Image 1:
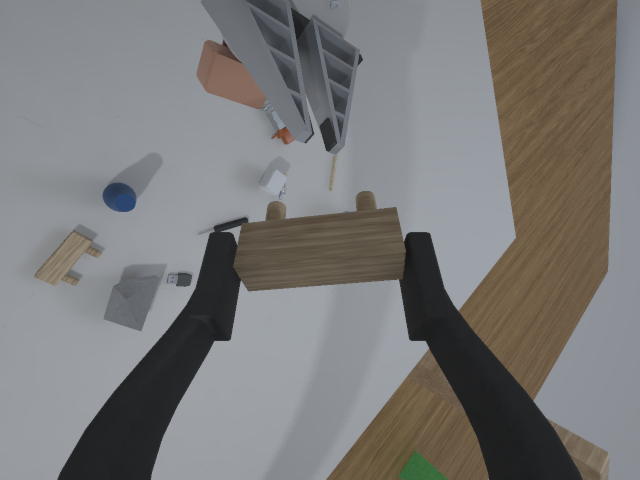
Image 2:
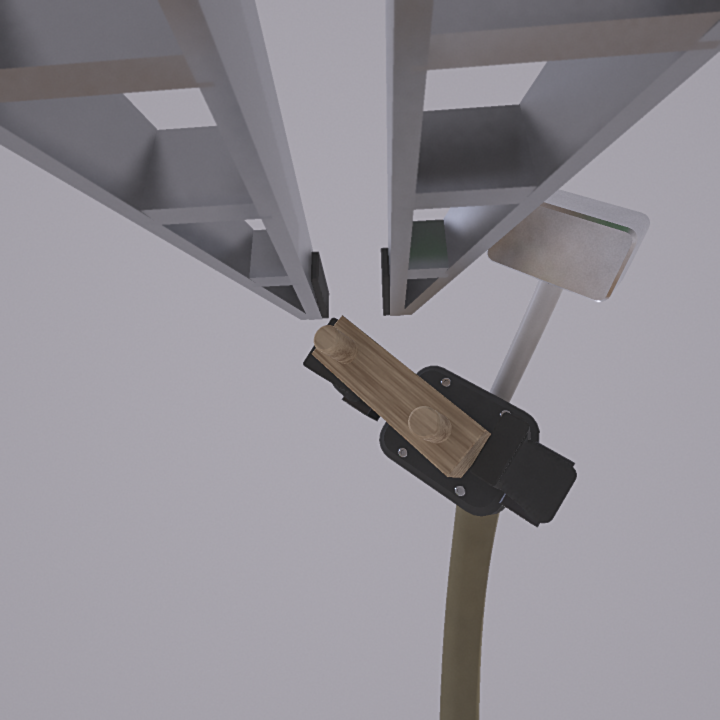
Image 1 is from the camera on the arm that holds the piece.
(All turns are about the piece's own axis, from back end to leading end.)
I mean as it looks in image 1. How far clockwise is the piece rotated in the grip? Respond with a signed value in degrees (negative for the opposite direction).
-9
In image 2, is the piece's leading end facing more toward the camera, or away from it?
Toward
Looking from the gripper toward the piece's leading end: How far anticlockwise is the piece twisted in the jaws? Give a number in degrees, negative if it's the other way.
+9
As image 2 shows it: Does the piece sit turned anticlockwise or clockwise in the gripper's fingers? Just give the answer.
Clockwise
